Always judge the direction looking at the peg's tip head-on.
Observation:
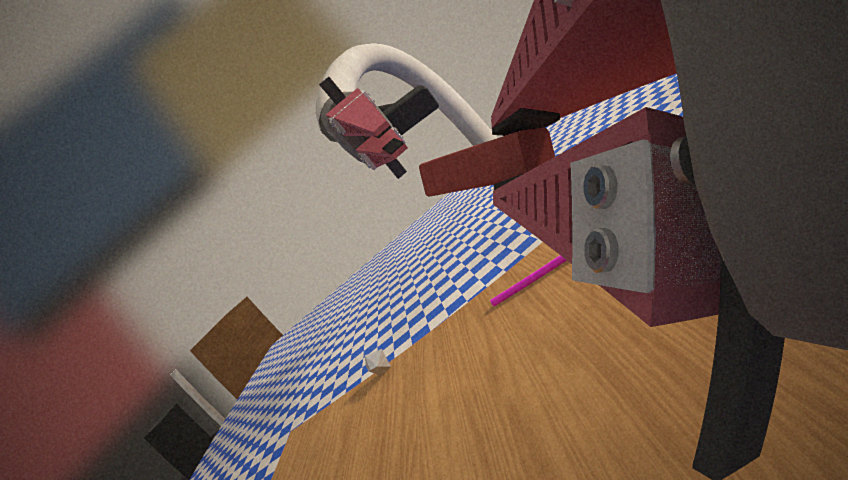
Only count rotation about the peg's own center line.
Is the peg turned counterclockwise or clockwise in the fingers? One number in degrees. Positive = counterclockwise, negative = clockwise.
-16
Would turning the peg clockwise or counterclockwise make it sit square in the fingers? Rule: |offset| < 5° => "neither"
counterclockwise
